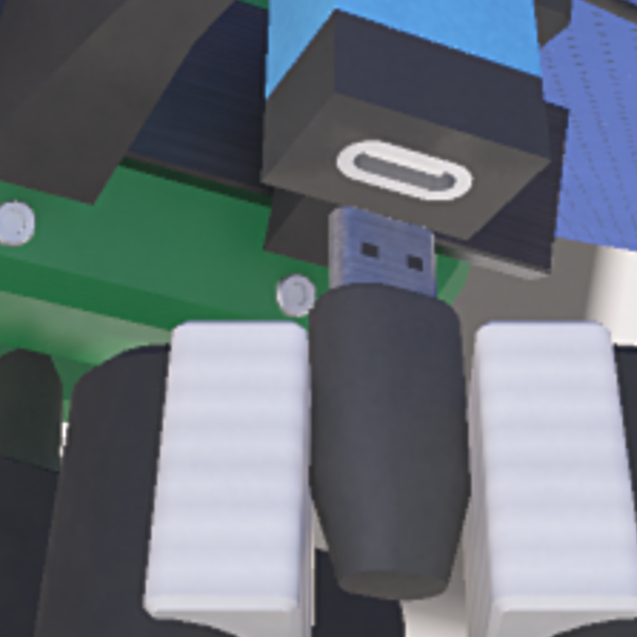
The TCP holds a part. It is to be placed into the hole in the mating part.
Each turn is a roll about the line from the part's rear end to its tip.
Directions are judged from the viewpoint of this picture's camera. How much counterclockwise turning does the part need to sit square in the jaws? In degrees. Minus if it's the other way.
30
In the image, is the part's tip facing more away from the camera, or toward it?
away
